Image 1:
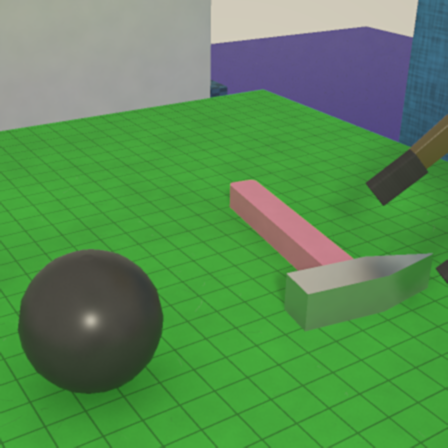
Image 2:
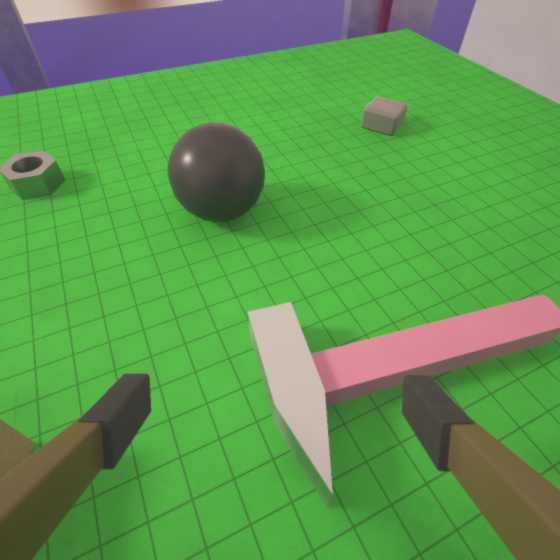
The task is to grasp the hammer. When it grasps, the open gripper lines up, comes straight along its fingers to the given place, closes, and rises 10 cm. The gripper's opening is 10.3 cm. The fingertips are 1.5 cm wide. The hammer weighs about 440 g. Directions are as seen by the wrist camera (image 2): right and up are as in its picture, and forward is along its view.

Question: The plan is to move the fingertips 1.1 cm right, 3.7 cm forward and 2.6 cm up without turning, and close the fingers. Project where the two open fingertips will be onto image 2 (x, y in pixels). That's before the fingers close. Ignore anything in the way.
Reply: [197, 321] and [400, 322]

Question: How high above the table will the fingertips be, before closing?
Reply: 4.1 cm

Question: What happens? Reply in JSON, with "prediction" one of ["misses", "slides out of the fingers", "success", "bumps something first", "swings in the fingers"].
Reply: {"prediction": "misses"}

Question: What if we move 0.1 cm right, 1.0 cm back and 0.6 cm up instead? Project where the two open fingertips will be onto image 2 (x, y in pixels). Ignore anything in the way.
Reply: [143, 386] and [412, 388]

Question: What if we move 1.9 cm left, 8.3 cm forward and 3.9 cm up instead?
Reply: [164, 291] and [329, 293]

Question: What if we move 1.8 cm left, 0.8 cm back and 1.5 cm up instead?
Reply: [96, 360] and [361, 362]

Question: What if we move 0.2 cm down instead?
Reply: [150, 399] and [402, 401]

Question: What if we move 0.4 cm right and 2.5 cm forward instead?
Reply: [177, 377] and [393, 378]

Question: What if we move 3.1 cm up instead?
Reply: [150, 316] and [402, 318]

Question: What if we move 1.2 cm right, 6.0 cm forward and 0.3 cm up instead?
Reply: [207, 356] and [388, 358]
